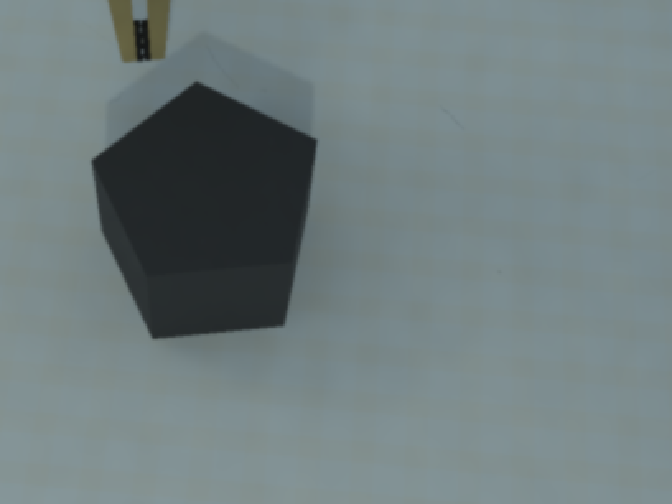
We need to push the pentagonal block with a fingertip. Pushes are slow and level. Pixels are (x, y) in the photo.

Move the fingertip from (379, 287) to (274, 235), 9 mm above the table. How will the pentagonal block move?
It slides, and turns counterclockwise by about 15° (seen from above).

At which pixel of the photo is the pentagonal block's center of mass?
(208, 218)

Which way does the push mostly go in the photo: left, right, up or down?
left
